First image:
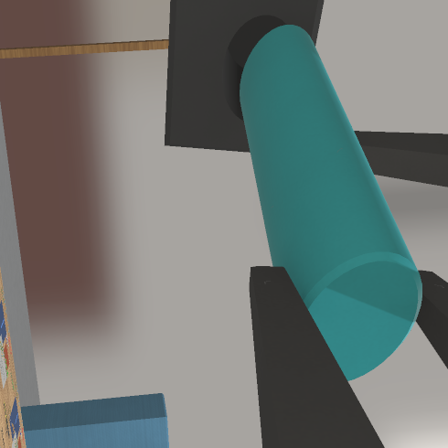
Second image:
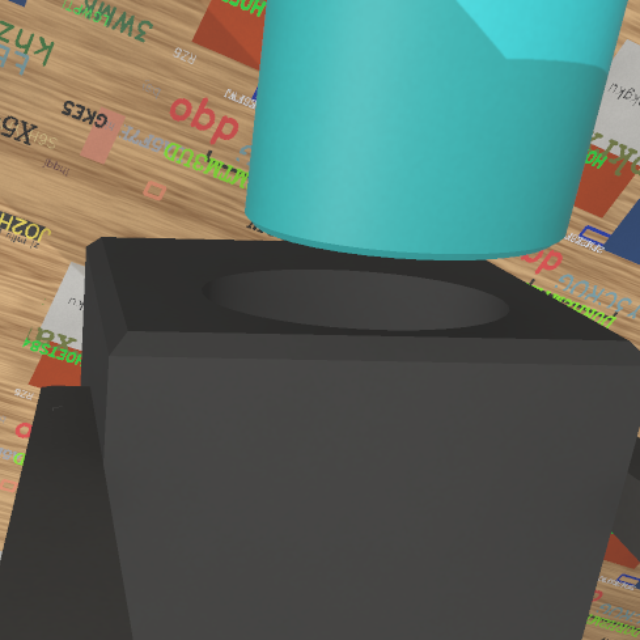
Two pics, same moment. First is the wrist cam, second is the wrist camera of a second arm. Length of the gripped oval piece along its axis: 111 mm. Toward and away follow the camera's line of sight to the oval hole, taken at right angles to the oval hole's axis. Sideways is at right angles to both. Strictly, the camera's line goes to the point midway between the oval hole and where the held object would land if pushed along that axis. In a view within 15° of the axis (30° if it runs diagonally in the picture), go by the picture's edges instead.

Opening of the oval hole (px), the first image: [260, 72]
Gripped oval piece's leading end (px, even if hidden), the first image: [277, 78]
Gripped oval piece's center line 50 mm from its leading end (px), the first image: [302, 160]
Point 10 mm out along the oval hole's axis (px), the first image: [261, 84]
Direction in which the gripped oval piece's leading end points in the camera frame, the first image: [-0.01, -0.63, 0.77]
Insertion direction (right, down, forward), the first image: [0.08, -0.61, 0.79]
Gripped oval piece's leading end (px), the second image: [399, 228]
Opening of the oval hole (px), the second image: [352, 296]
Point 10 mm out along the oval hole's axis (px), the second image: [363, 222]
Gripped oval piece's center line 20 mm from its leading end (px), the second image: [429, 61]
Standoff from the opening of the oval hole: 1.0 cm
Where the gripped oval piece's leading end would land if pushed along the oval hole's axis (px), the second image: [386, 308]
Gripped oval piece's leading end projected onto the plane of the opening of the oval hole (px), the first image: [275, 66]
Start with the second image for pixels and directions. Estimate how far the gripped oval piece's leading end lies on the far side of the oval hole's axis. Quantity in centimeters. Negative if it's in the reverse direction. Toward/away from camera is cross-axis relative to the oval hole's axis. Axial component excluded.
-0.4
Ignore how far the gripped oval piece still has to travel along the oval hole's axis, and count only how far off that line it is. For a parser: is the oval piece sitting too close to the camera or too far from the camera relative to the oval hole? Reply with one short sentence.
It is too close to the camera.
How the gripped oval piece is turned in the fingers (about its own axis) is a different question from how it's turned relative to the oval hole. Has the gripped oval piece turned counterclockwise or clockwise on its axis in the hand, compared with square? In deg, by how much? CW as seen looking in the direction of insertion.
Clockwise, 6 degrees
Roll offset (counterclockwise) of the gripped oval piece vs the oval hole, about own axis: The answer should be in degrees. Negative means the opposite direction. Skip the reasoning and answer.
-6
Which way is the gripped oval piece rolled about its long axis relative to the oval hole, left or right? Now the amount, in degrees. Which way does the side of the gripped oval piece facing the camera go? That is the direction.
Left, 6 degrees
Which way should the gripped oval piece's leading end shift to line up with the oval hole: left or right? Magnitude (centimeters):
Left, 0.4 cm
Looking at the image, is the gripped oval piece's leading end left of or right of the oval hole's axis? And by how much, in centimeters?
Right, 0.4 cm
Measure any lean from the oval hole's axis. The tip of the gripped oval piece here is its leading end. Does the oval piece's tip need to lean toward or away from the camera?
It needs to lean toward the camera.
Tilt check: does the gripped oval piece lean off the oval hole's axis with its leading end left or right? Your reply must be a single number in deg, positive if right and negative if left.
-1
